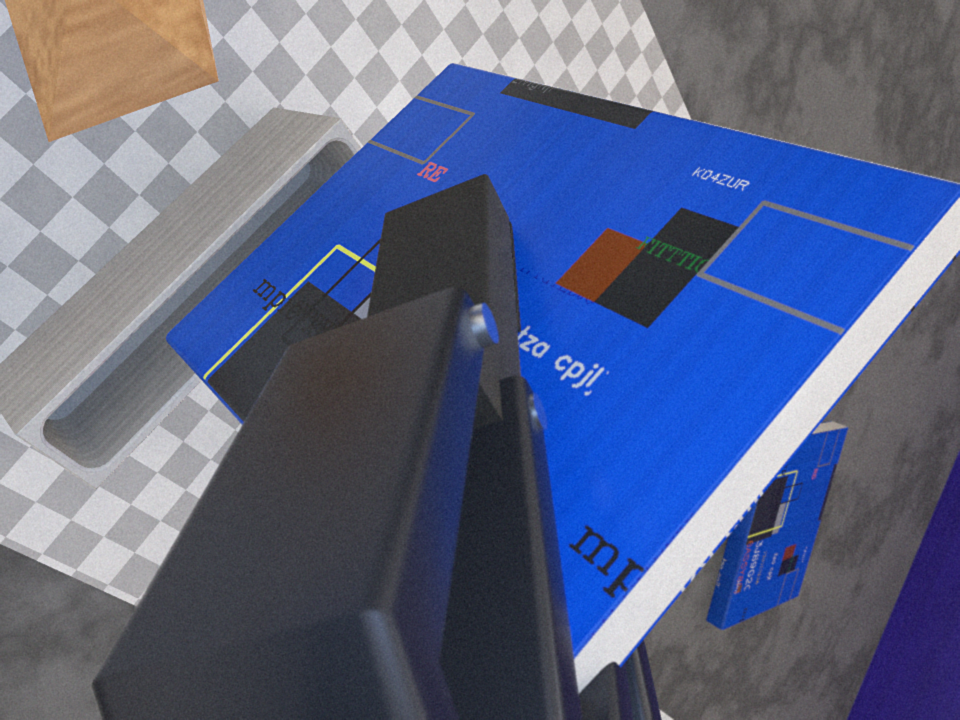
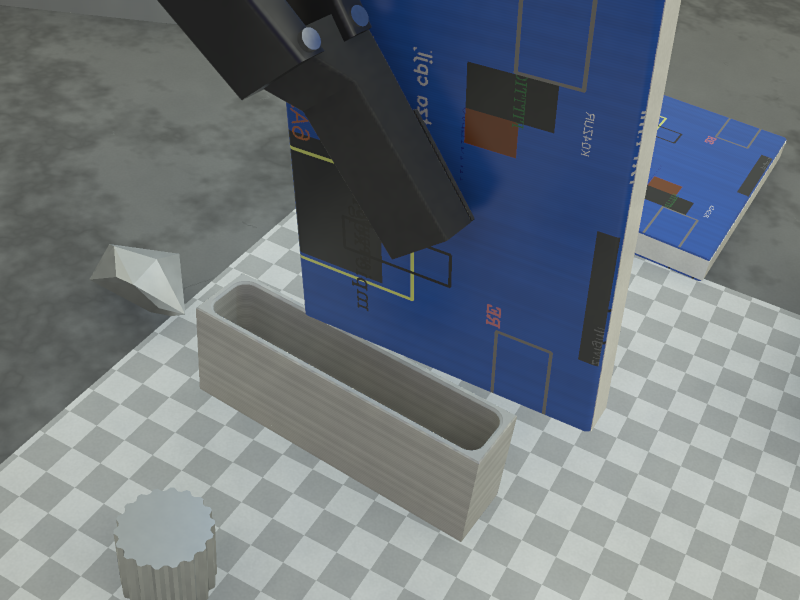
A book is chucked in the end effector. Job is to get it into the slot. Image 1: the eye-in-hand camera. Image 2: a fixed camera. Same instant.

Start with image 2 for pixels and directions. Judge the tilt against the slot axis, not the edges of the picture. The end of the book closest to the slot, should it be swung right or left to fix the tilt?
It should be swung left.

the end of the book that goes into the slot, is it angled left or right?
right

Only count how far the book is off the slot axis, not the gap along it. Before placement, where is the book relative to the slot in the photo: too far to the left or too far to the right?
It's too far to the right.

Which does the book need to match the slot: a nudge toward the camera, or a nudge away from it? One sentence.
It needs a nudge away from the camera.

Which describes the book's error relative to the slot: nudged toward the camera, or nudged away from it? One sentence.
It's nudged toward the camera.

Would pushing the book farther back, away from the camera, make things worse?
No

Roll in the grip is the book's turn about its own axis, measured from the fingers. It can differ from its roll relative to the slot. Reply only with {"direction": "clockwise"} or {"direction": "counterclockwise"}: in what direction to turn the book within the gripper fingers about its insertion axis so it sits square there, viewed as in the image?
{"direction": "clockwise"}
